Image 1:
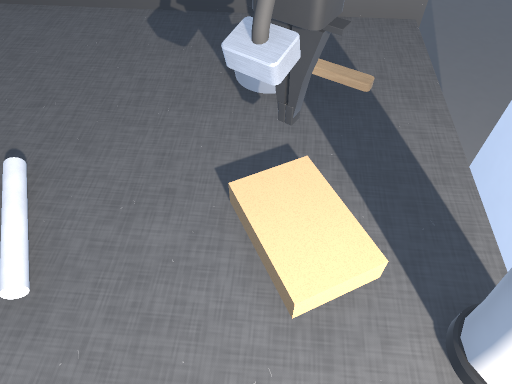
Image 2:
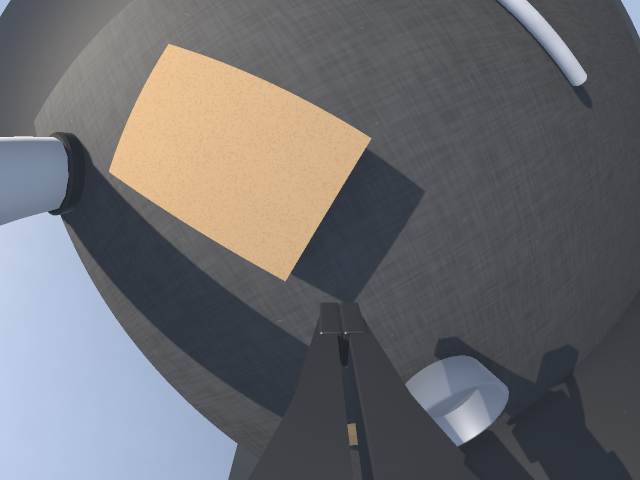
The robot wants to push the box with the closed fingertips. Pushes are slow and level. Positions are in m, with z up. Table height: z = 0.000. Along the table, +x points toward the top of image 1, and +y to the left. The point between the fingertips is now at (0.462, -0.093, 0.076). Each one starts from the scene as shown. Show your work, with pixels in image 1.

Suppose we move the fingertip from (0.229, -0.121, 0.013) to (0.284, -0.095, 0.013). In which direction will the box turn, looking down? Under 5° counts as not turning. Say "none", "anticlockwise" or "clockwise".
Center of mass: (300, 228)
Path: (327, 336) to (296, 281)
Looking along the push, its line passes 0.034 m left of the center of mass.
Pushing on the left turns it clockwise.
Answer: clockwise

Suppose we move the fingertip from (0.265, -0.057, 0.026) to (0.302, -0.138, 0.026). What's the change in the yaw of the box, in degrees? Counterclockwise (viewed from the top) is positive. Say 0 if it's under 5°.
Center of mass: (300, 228)
Path: (259, 293) to (337, 259)
Looking along the push, its line passes 0.054 m right of the center of mass.
Pushing on the right turns it counterclockwise.
Answer: 35

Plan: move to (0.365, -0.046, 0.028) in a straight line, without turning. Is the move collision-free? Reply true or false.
Path of the gripper's tip: (288, 118) to (247, 209)
Height above the table: 0.076 m to 0.028 m
After 0.102 m, a finger hits the box at (257, 190).
Answer: false
